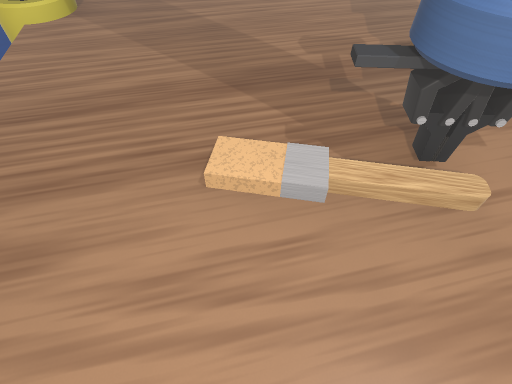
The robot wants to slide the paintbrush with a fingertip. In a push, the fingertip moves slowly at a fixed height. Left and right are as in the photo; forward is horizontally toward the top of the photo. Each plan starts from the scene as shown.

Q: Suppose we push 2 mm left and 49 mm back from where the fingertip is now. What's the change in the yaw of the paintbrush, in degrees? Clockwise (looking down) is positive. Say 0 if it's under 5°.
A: 20

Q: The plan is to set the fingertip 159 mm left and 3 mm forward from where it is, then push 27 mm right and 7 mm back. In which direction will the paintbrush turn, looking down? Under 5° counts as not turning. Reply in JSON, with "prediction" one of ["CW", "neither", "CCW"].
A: {"prediction": "neither"}

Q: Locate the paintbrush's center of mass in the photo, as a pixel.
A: (324, 174)

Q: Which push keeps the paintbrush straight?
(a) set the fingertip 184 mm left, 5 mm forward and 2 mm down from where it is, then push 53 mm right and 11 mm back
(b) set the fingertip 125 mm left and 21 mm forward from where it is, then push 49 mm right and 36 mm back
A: (a)

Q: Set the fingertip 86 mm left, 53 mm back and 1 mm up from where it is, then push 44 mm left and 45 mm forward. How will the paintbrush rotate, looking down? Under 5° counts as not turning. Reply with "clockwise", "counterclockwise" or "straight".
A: clockwise

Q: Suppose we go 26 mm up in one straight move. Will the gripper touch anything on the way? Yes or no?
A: No

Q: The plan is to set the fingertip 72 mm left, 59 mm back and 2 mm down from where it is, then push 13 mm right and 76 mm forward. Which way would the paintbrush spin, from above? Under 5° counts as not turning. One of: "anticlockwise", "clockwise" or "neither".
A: anticlockwise

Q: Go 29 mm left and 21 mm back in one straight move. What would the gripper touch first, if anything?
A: The paintbrush

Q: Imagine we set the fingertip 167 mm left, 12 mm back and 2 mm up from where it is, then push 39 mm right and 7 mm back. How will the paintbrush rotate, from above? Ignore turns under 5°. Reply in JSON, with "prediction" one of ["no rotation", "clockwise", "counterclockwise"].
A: {"prediction": "no rotation"}

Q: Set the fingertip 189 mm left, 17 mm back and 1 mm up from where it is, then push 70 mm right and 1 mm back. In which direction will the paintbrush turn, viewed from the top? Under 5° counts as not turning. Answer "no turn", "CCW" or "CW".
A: no turn
